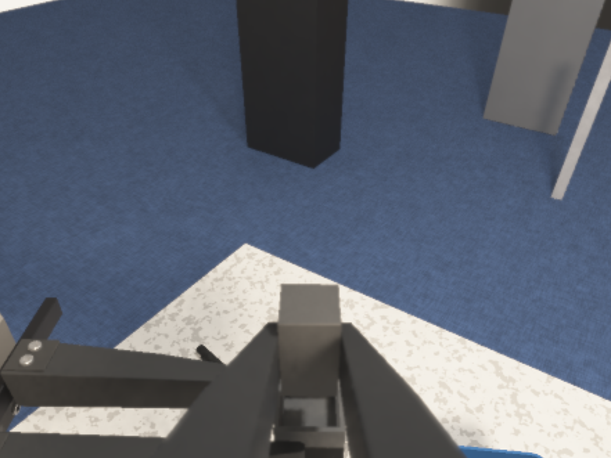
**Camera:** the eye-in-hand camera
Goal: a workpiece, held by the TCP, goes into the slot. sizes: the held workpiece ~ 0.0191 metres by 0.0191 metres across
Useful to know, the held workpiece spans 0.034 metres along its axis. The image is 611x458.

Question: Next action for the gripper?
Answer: It's lined up and straight, so push it straight in.
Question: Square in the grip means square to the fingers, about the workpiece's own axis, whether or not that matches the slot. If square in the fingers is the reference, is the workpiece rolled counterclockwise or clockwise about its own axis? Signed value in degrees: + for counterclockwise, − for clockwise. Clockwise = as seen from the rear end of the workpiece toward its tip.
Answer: 0
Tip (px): (309, 374)
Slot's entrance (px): (309, 401)
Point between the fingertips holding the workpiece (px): (309, 345)
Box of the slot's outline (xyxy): [281, 380, 337, 424]
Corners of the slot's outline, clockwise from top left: (284, 380), (335, 381), (337, 424), (281, 424)
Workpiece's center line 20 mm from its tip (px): (309, 335)
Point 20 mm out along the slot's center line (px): (309, 366)
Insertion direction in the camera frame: [0.00, 0.78, 0.62]
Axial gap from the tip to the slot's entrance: 15.7 mm
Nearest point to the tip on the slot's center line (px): (309, 374)
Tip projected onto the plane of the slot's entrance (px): (309, 402)
